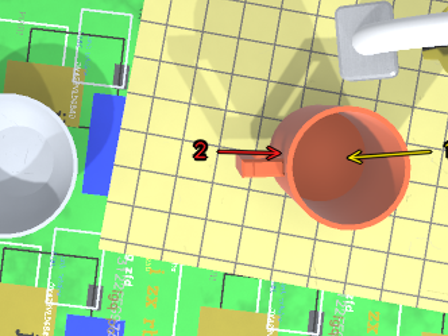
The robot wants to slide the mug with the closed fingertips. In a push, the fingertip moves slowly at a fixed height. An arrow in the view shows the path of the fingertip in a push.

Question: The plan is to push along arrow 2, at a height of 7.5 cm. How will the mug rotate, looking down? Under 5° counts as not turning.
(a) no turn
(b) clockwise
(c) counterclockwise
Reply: a
